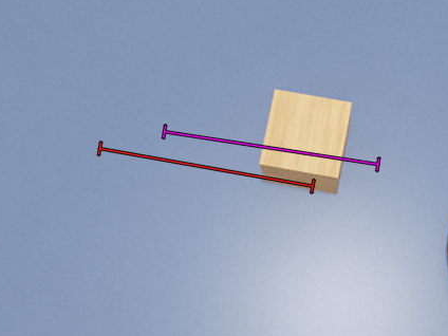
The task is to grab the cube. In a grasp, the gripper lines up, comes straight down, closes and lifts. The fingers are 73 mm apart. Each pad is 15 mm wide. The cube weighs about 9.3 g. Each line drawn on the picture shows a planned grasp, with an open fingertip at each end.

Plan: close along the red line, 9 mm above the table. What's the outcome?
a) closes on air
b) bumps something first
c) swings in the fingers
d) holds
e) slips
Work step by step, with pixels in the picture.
Open fingertips: (99, 148) and (312, 186)
Way in: a finger hits the cube at (321, 155).
Answer: b
